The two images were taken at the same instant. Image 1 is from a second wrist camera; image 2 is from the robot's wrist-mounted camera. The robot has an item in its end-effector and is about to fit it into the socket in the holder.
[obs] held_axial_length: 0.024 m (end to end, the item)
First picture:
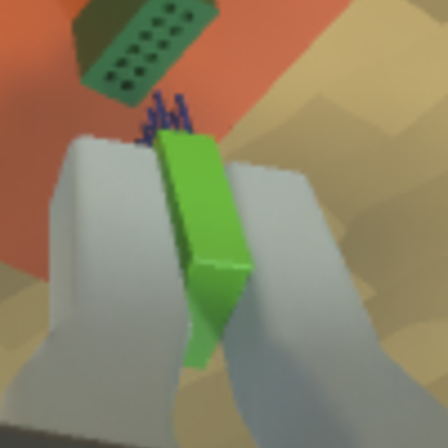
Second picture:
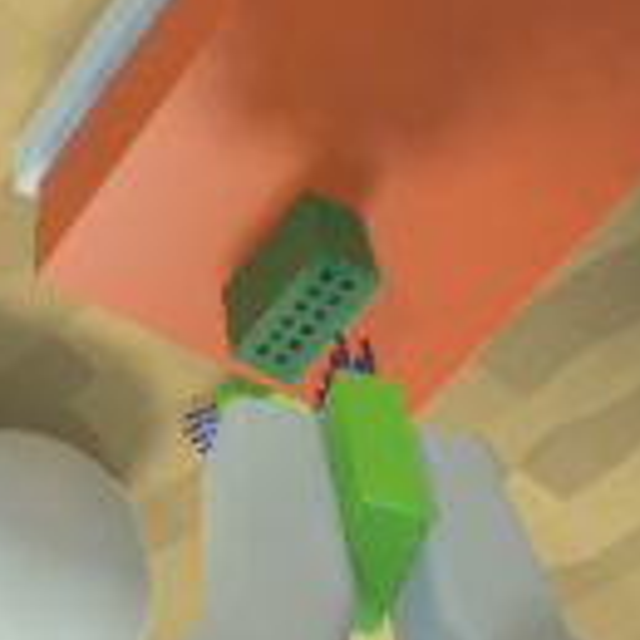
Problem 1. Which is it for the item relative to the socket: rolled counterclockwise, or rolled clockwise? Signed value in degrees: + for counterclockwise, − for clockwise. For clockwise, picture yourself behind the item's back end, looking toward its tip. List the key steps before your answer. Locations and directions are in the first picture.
Across its tip, its midline runs from [137, 132] to [167, 136]
Matched to the socket, that would run from [139, 129] to [165, 140]
So it's rolled about 19° counterclockwise
Final answer: +19
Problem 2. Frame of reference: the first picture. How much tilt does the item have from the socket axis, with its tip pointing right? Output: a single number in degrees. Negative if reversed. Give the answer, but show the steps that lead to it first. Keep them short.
Tip at [152, 134]
20 mm back along its center line: [190, 281]
If it were straight, that would be at [182, 276]
The difference has a component of 6.8 px right
At about 9.98 px/mm, that's 6.8 / 9.98 = 0.7 mm
Its back end leans asin(0.7 / 20) = 2° that way, so its tip points left
Final answer: -2
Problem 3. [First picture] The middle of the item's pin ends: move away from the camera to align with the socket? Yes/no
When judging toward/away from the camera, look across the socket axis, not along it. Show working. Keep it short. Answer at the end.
The first picture: tip at [152, 134], socket at [148, 47]
The second picture: tip at [335, 385], socket at [304, 319]
Let g be the gap along the axis, d the offset away from the first picture's camera, and s the offset to the right in the first picture
s ≈ -1.7 mm
In the first picture it looks 9.7 mm out along the axis: 0.66 g + 0.75 d + 0.01 s = 9.7
In the second picture it looks 7.0 mm out along the axis: 0.67 g - 0.74 d = 7.0
Solving: g = 12.6 mm, d = 1.9 mm
Final answer: No
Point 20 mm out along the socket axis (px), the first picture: [176, 169]
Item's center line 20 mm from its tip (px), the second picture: [362, 534]
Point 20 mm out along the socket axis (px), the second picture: [333, 454]
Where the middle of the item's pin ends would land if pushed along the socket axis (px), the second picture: [317, 304]
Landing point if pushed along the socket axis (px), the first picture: [136, 61]
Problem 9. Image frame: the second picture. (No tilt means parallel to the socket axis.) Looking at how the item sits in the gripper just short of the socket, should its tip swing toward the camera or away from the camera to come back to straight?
Its tip should swing 3° toward the camera.
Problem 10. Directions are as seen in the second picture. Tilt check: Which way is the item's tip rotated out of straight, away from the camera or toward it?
The tip is rotated 3° away from the camera.
